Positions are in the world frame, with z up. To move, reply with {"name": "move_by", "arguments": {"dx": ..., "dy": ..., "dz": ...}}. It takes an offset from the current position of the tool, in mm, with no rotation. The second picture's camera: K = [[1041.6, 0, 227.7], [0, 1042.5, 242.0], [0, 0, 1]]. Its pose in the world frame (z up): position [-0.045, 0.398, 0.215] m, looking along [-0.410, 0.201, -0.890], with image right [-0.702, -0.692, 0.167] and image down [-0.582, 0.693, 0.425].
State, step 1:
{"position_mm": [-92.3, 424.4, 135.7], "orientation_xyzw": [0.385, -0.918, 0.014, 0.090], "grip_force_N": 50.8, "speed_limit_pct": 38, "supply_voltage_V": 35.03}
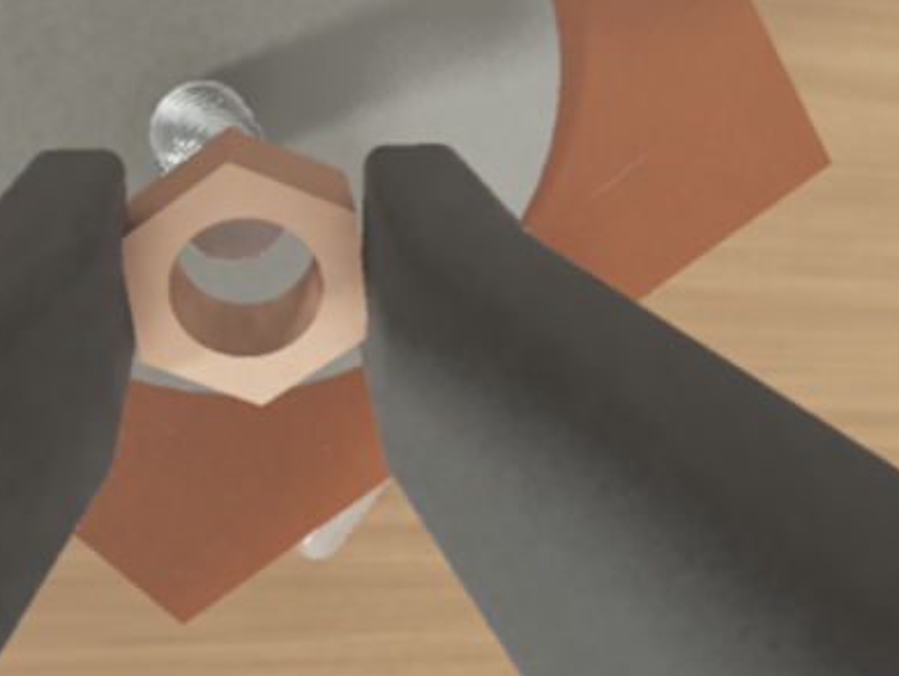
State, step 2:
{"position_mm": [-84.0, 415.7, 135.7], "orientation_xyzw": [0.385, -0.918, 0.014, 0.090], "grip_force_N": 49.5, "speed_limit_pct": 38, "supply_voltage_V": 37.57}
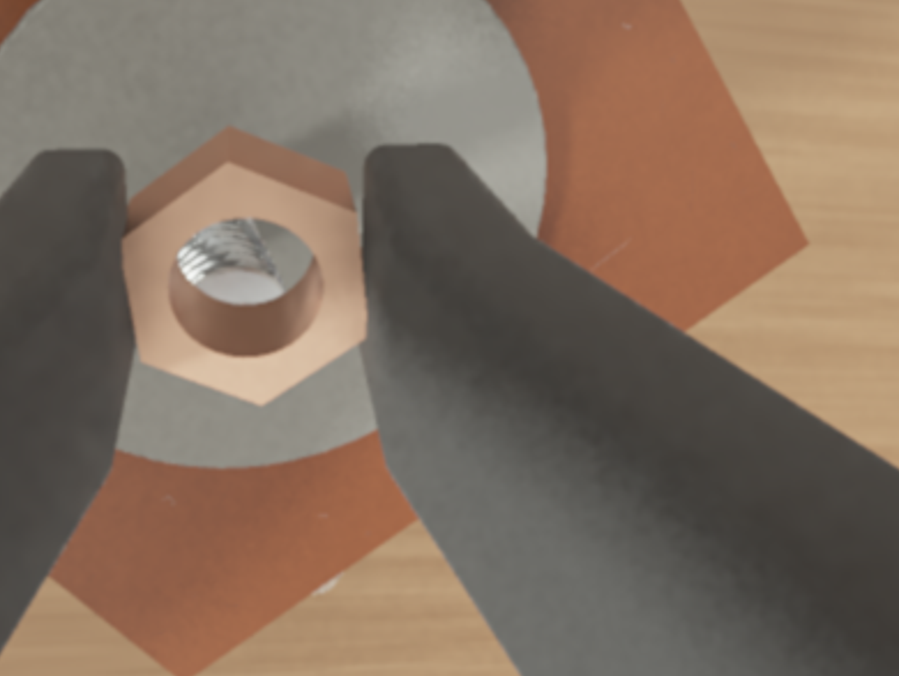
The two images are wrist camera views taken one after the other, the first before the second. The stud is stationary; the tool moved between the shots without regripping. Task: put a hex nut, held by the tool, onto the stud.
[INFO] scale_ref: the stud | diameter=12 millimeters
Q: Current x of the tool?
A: -84.0 mm

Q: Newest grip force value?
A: 49.5 N
